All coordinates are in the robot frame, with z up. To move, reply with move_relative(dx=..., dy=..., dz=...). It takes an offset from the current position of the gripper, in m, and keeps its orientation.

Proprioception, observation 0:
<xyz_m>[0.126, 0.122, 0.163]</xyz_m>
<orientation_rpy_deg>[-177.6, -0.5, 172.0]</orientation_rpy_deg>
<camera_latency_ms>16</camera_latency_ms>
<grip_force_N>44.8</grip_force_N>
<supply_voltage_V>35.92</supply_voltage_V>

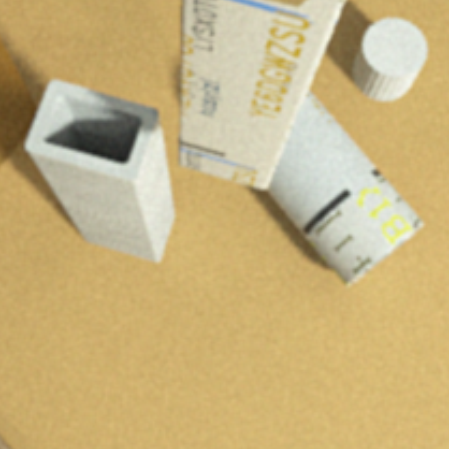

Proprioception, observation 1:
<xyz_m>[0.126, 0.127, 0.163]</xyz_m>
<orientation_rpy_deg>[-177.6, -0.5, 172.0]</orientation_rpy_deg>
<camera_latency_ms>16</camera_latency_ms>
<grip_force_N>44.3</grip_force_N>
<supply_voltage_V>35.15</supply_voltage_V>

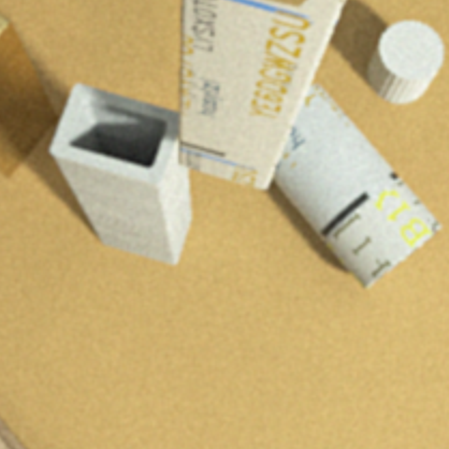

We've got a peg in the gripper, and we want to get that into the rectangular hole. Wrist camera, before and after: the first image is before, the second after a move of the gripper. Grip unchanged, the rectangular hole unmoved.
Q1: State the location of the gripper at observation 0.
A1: [0.126, 0.122, 0.163]
